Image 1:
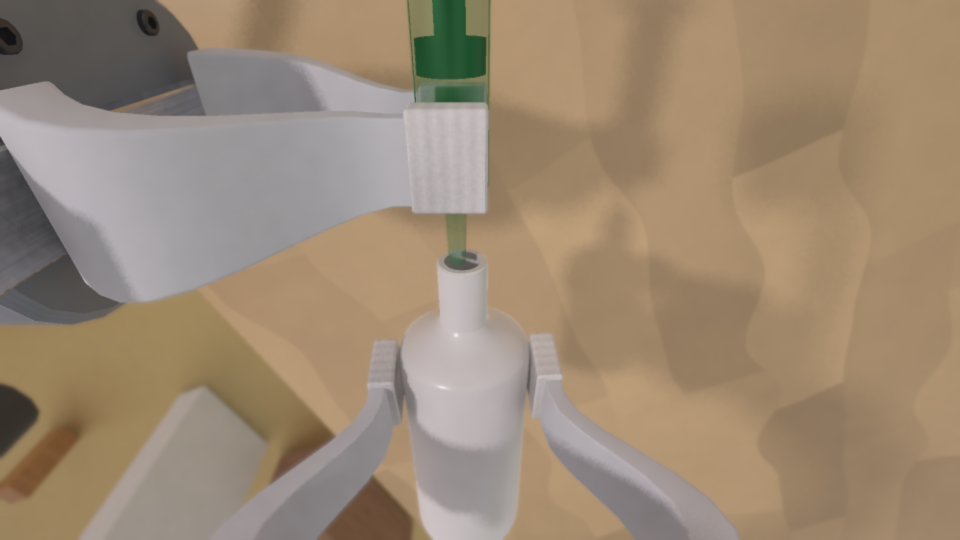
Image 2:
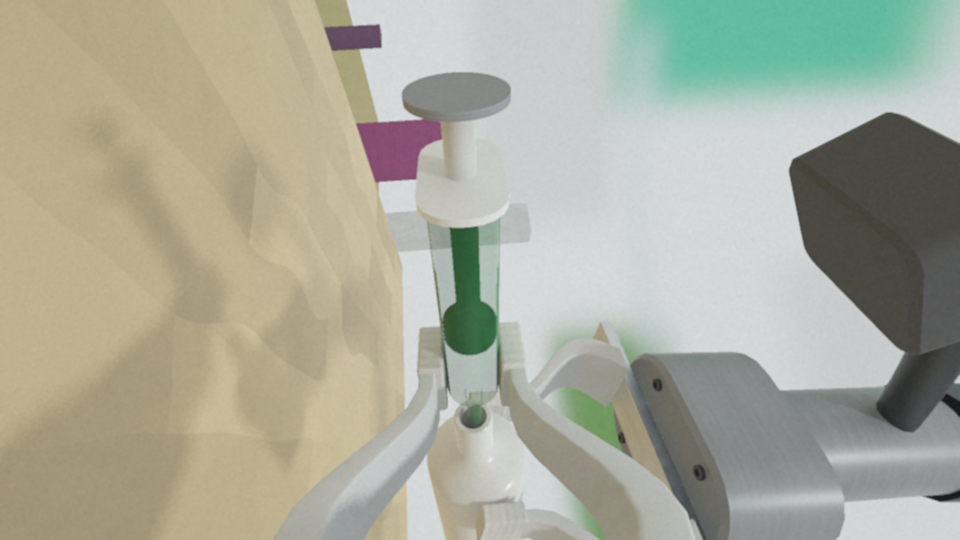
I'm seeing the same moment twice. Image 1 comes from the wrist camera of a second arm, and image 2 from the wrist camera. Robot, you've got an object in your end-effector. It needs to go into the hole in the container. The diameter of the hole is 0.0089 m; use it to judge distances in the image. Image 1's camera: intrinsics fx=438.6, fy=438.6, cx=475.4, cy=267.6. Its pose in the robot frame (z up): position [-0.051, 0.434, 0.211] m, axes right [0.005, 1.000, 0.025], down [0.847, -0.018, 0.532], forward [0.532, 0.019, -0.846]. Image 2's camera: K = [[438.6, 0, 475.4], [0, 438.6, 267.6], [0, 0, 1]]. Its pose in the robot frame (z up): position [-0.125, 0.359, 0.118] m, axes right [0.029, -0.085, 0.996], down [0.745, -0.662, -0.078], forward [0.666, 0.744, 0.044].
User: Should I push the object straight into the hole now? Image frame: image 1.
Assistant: Yes. It's lined up and straight, so push it straight in.
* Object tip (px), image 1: (457, 261)
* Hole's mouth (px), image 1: (462, 260)
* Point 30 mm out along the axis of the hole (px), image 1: (459, 135)
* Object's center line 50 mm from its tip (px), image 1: (449, 23)
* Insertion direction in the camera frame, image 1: [0.01, 0.85, 0.53]
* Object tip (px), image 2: (475, 419)
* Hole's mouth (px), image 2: (473, 415)
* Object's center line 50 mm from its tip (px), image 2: (468, 311)
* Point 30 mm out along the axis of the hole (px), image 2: (468, 358)
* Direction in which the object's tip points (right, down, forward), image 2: [0.03, 0.75, 0.67]
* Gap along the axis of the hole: 0.2 mm
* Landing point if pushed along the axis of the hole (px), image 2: (475, 419)
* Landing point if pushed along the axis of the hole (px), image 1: (457, 261)
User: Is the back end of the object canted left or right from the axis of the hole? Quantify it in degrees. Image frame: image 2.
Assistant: 0°
